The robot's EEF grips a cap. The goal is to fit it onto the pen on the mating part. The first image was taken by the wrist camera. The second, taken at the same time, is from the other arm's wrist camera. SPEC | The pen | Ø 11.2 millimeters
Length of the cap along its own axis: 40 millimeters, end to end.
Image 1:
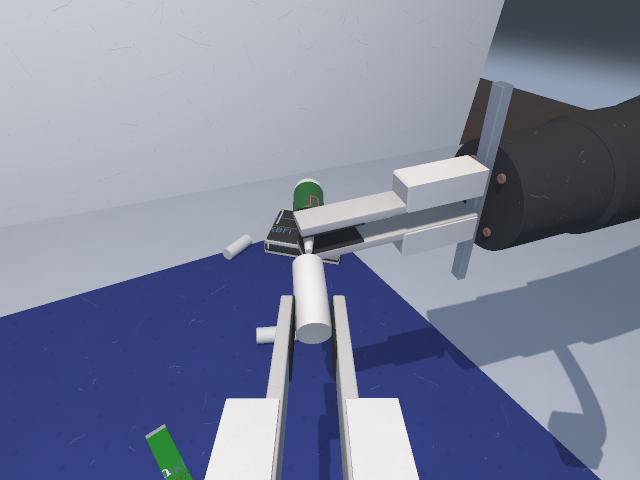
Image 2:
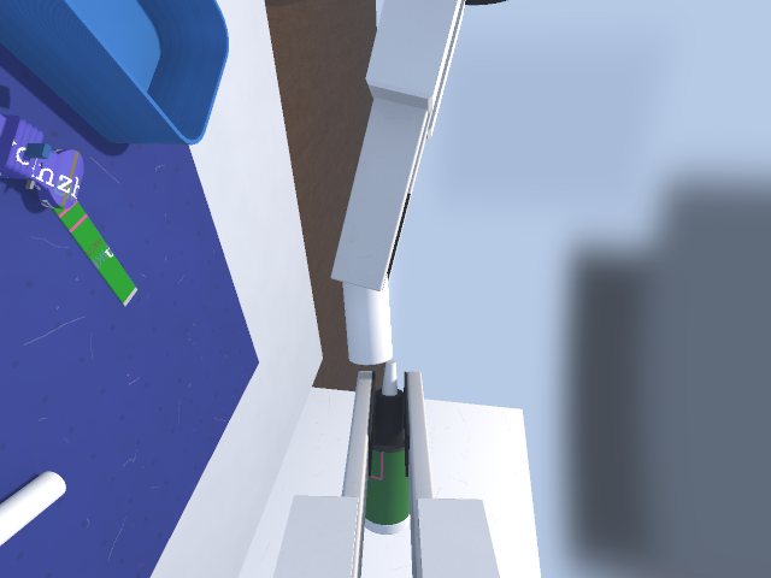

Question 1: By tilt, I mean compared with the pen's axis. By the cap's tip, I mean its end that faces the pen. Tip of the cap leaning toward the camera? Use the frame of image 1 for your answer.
Yes
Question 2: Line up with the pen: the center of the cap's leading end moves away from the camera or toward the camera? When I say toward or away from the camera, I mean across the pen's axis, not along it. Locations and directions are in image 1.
toward
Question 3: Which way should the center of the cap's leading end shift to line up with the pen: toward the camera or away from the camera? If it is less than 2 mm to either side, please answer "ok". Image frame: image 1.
toward
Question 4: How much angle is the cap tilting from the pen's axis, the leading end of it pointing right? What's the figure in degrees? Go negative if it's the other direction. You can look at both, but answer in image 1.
-4
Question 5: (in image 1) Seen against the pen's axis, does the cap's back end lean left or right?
right
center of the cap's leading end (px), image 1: (307, 264)
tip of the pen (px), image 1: (308, 251)
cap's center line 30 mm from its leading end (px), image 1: (312, 314)
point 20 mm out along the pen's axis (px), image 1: (308, 280)
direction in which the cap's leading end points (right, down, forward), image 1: [-0.09, -0.67, 0.74]
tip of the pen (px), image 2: (390, 361)
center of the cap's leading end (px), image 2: (370, 357)
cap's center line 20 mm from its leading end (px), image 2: (366, 301)
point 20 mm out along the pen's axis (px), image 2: (392, 304)
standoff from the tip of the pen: 1.0 mm
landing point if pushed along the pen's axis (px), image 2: (370, 360)
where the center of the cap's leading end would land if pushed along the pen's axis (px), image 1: (307, 263)
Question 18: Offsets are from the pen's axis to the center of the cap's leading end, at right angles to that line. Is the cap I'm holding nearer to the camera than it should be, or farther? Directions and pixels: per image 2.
It's farther than it should be.
